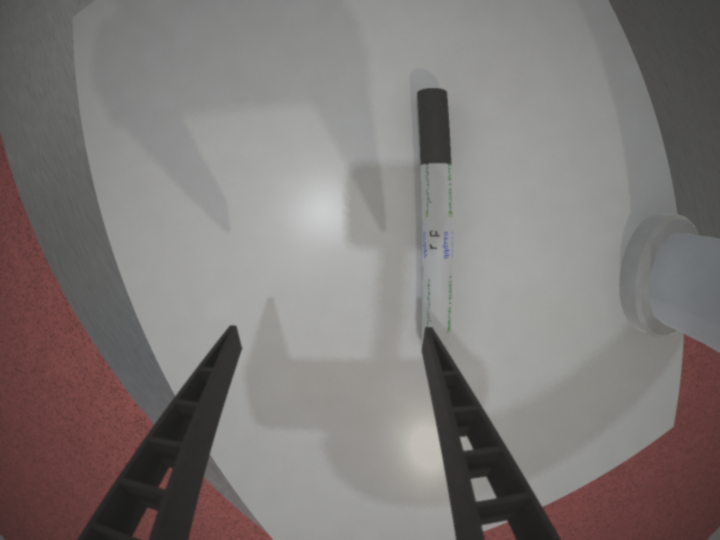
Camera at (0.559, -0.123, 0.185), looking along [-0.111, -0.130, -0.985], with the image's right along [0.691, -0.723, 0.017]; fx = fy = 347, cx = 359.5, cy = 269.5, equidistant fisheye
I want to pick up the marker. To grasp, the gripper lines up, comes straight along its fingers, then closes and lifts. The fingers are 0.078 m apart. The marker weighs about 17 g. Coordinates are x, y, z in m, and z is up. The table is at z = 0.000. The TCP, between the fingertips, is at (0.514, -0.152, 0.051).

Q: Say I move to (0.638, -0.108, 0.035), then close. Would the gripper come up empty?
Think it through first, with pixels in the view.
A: Open fingertips: (365, 64) and (526, 80)
Their height above the table: 0.035 m
Way in: clear.
Between the pads: nothing. They close 0.050 m to the side of it.
Answer: Yes
